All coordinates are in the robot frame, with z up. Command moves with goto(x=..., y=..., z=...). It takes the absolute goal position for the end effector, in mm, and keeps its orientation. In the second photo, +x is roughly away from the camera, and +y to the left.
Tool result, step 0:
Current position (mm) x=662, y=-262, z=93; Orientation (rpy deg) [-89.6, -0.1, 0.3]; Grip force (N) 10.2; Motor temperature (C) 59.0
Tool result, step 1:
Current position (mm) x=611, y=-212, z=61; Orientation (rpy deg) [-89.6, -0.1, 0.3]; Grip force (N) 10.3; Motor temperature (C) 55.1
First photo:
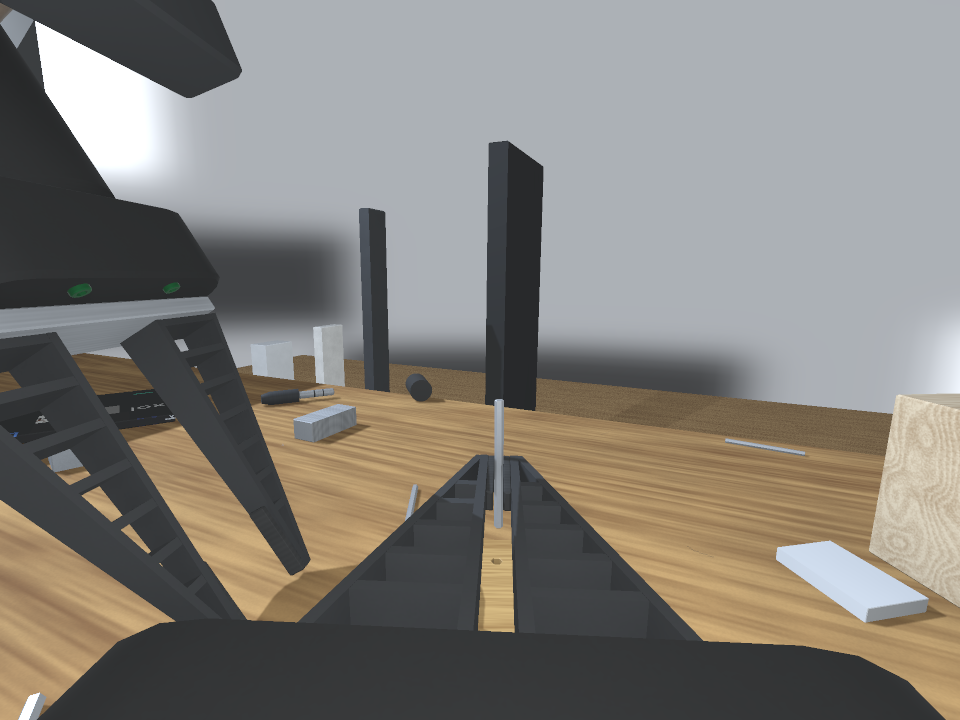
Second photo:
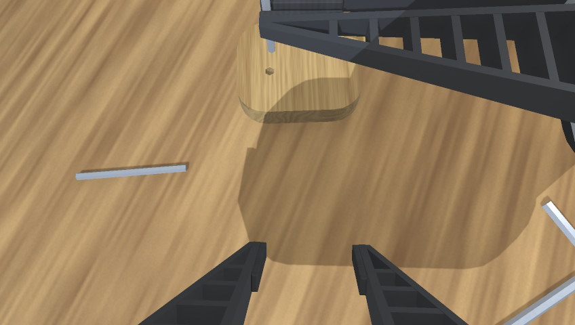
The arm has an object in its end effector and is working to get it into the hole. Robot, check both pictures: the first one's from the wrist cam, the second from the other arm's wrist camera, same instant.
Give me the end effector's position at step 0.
x=662, y=-262, z=93
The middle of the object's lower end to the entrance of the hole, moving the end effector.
goto(x=611, y=-210, z=47)
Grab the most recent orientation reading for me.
[-89.6, -0.1, 0.3]
